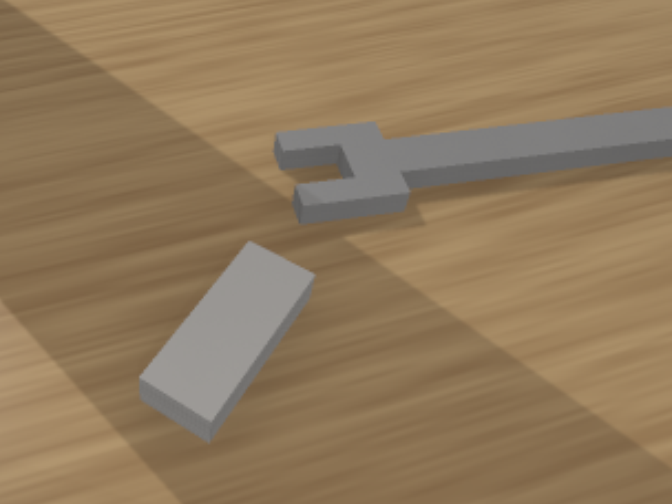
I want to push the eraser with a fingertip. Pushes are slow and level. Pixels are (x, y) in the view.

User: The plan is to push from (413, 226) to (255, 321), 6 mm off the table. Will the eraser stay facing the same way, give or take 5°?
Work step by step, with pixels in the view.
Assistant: In the view, it goes mostly left.
The center of mass is at (230, 335).
The push's line passes through the center of mass.
Pushing left, through the center of mass, slides it with almost no turn.
Answer: Yes.
